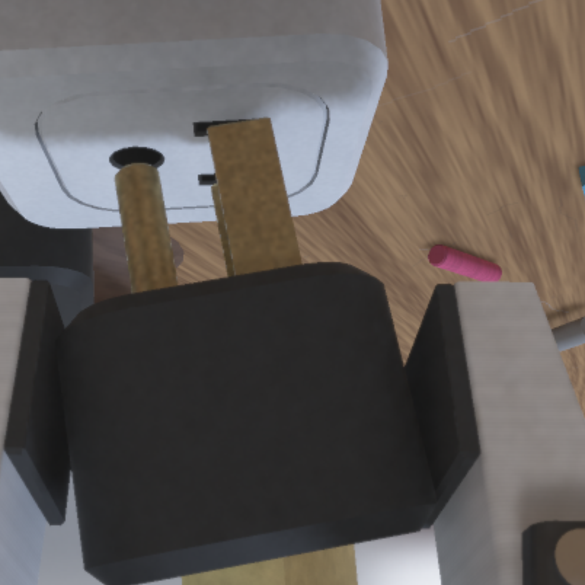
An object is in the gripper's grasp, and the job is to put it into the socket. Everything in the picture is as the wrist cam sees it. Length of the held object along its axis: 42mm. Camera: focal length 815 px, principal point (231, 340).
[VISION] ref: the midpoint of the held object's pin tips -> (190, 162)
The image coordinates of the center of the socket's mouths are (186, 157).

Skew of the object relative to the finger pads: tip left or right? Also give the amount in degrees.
Left, 11 degrees
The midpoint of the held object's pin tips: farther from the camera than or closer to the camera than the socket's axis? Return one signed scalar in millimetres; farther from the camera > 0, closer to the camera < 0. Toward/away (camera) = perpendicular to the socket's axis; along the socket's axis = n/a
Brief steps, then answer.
Tip at (190, 162), socket at (186, 157)
Gap along the axis ≈ 5.0 mm
Pushed straight in, it lands at (188, 120)
Its miss has a component of 36.7 px closer to the camera
Scale that way ≈ 4.34 px/mm
Offset = 36.7 / 4.34 = 8.5 mm
=> -8.5
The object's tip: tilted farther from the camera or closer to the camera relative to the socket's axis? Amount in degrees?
Farther, 1 degree
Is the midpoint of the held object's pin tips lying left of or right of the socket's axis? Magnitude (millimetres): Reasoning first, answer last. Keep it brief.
Tip at (190, 162), socket at (186, 157)
Gap along the axis ≈ 5.0 mm
Pushed straight in, it lands at (188, 120)
Its miss has a component of 3.4 px right
Scale that way ≈ 8.86 px/mm
Offset = 3.4 / 8.86 = 0.4 mm
=> Right, 0.4 mm
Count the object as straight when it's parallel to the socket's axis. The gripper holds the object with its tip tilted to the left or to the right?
The tip is tilted to the left.
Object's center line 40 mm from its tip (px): (261, 543)
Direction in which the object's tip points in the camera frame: [-0.18, -0.95, 0.26]
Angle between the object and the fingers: 18 degrees
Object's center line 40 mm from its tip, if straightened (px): (210, 550)
